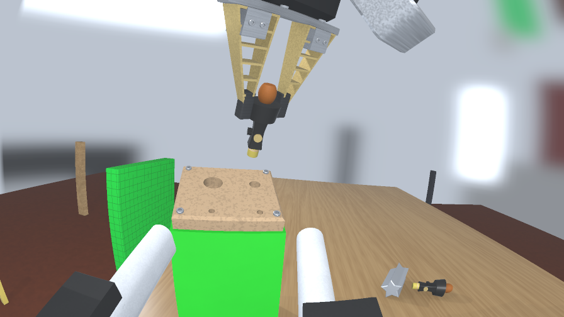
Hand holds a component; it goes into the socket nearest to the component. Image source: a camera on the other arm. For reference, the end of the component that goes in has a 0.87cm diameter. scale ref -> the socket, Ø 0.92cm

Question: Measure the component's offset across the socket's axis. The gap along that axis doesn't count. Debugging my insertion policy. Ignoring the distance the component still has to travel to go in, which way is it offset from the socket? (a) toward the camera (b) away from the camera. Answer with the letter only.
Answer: b
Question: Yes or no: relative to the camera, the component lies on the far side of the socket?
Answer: Yes
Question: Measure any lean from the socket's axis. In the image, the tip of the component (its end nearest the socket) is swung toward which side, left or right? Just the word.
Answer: left
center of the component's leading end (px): [252, 155]
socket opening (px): [254, 184]
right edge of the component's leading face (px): [257, 156]
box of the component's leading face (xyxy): [247, 152, 257, 157]
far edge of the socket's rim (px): [255, 181]
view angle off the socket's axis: 55 degrees
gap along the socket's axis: 23.2 mm
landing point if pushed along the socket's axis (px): [249, 179]
